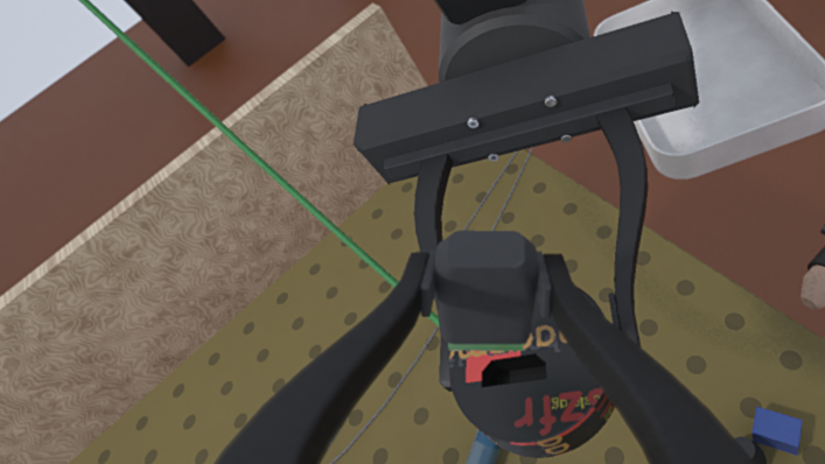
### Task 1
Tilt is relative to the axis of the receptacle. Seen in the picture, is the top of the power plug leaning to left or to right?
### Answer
right
